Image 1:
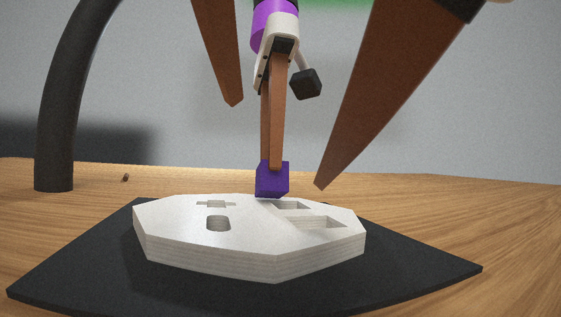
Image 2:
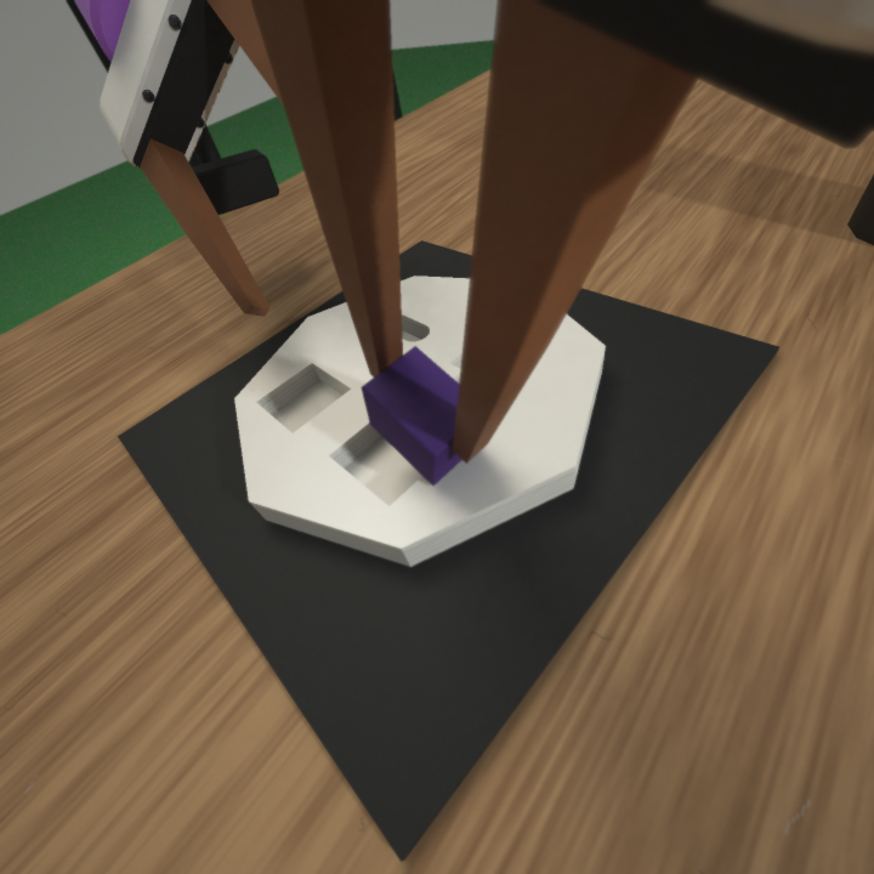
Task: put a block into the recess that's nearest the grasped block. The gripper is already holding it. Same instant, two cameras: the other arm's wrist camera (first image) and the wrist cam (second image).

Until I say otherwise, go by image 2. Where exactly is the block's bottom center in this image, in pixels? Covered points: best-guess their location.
(424, 434)

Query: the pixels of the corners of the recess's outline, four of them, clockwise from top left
(328, 455), (379, 414), (443, 456), (389, 506)

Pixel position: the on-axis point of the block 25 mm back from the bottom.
(424, 401)

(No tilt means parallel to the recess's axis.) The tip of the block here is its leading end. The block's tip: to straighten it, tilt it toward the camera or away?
Toward, by 18°.

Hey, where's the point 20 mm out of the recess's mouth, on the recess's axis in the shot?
(369, 421)

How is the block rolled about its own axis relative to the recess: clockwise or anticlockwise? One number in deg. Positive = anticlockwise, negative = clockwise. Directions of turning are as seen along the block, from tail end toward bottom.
-2

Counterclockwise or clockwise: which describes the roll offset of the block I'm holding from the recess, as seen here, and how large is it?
Clockwise, 2°.

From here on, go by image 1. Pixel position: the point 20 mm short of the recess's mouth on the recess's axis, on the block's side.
(290, 181)

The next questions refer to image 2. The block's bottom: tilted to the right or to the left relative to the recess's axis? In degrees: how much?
left, 6 deg

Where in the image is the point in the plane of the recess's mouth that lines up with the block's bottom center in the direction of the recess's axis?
(427, 445)

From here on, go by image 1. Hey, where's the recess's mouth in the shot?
(289, 204)

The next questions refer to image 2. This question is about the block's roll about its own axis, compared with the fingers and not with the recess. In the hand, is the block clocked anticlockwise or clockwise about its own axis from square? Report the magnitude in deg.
0 deg

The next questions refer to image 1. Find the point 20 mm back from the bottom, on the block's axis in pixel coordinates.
(271, 173)

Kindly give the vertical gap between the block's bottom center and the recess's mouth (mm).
6.4 mm

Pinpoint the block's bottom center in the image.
(270, 195)

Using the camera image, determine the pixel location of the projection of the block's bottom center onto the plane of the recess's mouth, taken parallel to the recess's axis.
(270, 202)

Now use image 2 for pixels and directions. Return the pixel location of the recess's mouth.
(384, 456)

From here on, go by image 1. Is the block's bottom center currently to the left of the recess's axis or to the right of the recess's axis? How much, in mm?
left, 16.2 mm

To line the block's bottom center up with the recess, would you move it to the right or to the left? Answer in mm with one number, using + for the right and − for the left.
16.2
